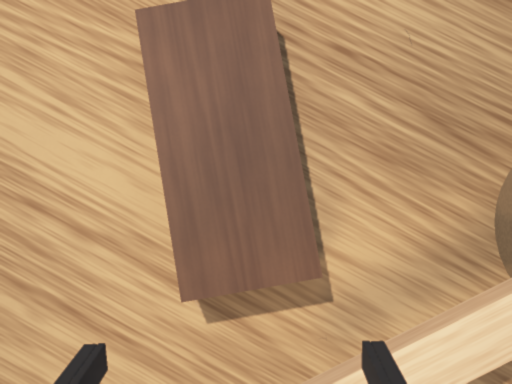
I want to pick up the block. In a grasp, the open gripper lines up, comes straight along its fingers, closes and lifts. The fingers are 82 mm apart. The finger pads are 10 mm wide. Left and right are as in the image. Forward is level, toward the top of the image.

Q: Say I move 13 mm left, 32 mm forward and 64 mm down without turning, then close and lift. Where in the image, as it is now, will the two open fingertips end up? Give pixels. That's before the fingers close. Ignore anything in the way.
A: (132, 246) and (300, 244)

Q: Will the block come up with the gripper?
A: No

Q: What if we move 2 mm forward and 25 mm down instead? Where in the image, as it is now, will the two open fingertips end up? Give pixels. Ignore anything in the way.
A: (132, 328) and (345, 326)

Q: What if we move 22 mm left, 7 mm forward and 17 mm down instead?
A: (66, 322) and (289, 320)

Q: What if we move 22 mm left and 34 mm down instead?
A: (84, 328) and (285, 326)

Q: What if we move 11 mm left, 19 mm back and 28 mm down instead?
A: (104, 383) and (315, 381)

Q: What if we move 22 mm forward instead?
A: (109, 287) and (359, 284)
